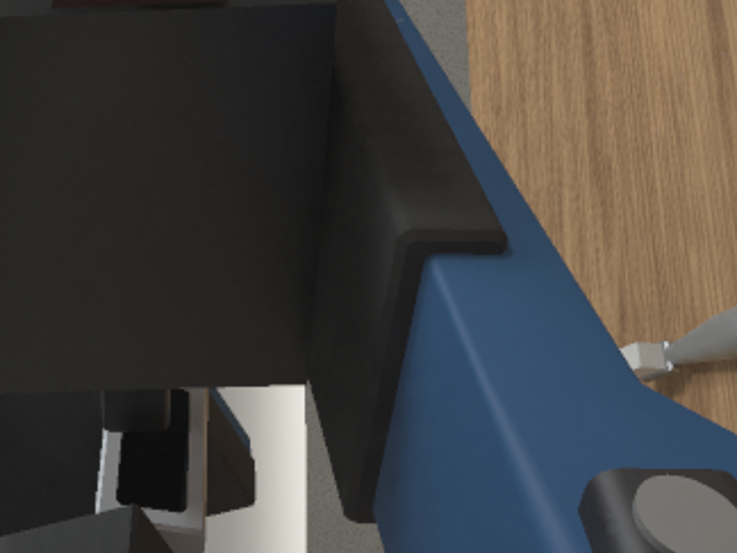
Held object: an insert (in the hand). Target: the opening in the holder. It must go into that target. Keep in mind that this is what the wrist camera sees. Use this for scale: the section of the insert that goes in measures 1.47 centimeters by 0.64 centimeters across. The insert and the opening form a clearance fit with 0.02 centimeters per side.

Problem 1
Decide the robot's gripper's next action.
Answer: Swing the insert's rear end 3 deg right, pivoting on its tip. Twist it 8 deg clockwise, as seen from its rear end. Move the insert 3 mm right and 4 mm closer to the camera. Then slide it straight in.
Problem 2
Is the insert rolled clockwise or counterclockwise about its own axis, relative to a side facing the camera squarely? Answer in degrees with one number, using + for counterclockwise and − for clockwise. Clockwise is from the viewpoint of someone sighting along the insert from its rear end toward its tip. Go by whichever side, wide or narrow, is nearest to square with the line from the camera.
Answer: 3
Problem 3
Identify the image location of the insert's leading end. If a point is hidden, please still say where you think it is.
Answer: [130, 376]
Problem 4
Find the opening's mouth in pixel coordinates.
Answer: [154, 444]
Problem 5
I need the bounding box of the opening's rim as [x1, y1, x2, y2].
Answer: [115, 382, 190, 514]
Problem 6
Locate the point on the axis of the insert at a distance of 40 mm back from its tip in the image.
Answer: [125, 39]
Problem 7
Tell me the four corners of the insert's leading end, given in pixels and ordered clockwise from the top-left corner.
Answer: [97, 326], [154, 325], [167, 430], [104, 432]
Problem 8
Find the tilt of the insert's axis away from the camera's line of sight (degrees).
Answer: 43 deg
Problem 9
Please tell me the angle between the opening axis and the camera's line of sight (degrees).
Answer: 40 deg
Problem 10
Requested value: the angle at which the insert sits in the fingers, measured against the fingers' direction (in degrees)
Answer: 91 deg
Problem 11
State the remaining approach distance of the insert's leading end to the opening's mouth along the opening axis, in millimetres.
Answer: 5 mm
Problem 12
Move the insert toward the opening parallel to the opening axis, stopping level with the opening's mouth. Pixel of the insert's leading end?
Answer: [128, 408]
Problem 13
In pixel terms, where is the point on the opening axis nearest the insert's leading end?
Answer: [157, 411]
